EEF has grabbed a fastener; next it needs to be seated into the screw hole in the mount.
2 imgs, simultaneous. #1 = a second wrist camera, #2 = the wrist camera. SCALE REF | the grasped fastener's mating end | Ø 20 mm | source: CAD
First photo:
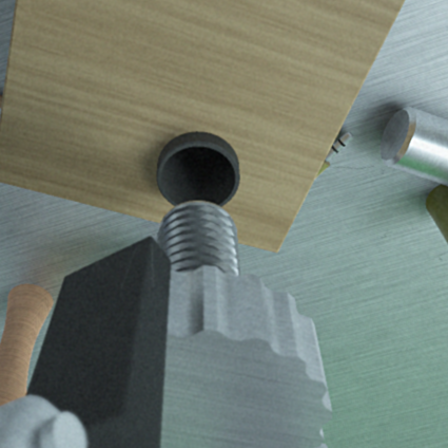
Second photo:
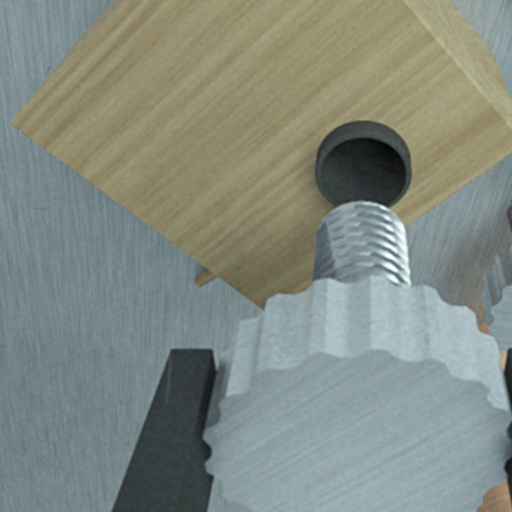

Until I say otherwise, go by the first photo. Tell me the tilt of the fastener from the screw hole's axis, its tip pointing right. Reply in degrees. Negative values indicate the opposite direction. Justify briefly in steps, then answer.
Tip at [197, 231]
50 mm back along its center line: [197, 392]
If it were straight, that would be at [196, 392]
The difference has a component of 0.6 px right
At about 5.37 px/mm, that's 0.6 / 5.37 = 0.1 mm
Its back end leans asin(0.1 / 50) = 0° that way
=> 0
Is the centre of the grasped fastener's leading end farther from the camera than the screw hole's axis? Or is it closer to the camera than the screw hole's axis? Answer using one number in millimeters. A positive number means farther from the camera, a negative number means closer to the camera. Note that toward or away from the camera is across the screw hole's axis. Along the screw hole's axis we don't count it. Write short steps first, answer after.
The first photo: tip at [197, 231], screw hole at [198, 179]
The second photo: tip at [361, 236], screw hole at [363, 175]
Let g be the gap along the axis, d the offset away from the first photo's camera, and s the offset to the right in the first photo
s ≈ -0.2 mm
In the first photo it looks 12.9 mm out along the axis: 0.53 g + 0.85 d = 12.9
In the second photo it looks -0.4 mm across the axis (right is positive): 0.86 d + 0.51 s = -0.4
Solving: g = 24.9 mm, d = -0.3 mm
=> -0.3
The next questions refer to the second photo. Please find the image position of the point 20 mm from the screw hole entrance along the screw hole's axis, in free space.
[363, 223]
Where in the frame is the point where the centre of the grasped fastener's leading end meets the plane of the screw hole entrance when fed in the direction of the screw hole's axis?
[361, 175]
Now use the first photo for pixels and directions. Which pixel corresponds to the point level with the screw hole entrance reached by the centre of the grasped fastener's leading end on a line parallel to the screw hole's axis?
[197, 178]
